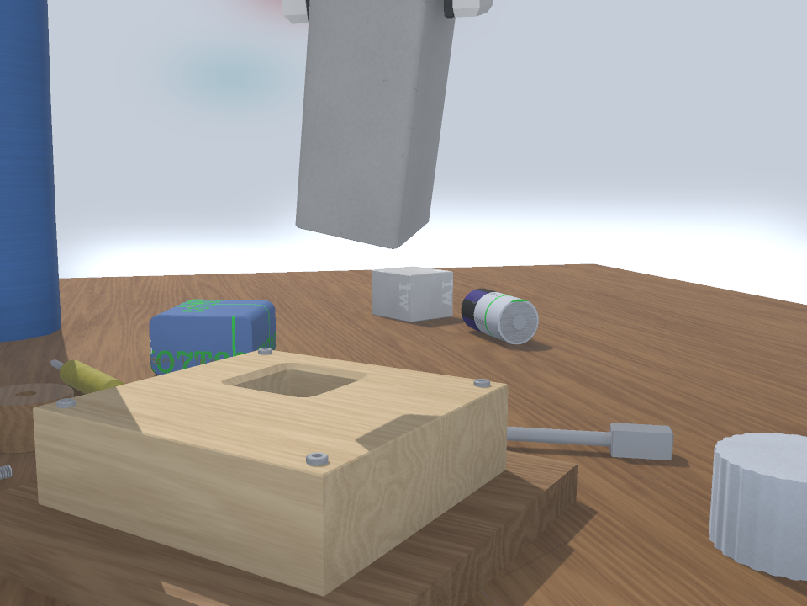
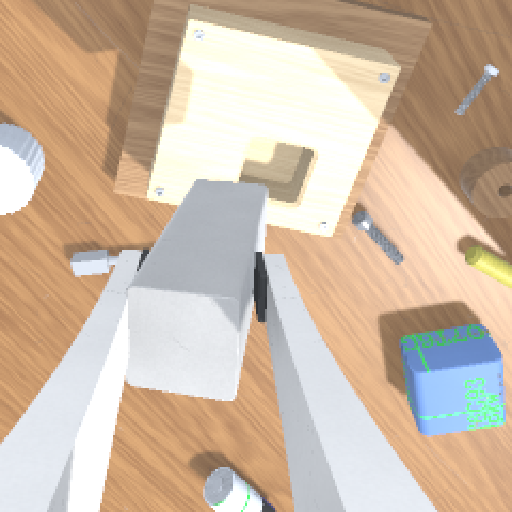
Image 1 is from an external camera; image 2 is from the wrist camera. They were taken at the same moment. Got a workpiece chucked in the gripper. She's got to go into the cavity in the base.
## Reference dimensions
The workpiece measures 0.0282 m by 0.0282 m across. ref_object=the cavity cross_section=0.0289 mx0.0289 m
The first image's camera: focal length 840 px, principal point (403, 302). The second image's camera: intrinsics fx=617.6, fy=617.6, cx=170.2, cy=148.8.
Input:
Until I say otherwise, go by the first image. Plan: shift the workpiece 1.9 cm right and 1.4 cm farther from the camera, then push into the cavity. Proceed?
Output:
No. That move goes the wrong way. Swing the workpiece's tail end 5° left and 15° farther from the camera, pivoting on its tip. Twist it 13° clockwise, as seen from its tail end. Shift the workpiece 1.9 cm left and 1.4 cm farther from the camera. Then slide it straight in.
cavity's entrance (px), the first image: (296, 378)
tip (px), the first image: (364, 224)
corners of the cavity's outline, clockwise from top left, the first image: (223, 382), (289, 363), (366, 375), (305, 396)
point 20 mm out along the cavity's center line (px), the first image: (295, 309)
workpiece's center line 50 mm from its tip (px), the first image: (383, 26)
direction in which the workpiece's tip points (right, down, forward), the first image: [-0.11, 0.91, 0.39]
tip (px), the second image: (228, 216)
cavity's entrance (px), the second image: (274, 172)
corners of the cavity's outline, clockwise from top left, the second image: (252, 137), (316, 151), (295, 206), (235, 193)
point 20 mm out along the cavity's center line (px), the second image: (280, 195)
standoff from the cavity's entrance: 4.5 cm
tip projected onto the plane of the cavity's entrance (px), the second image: (224, 161)
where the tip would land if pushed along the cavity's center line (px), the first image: (364, 389)
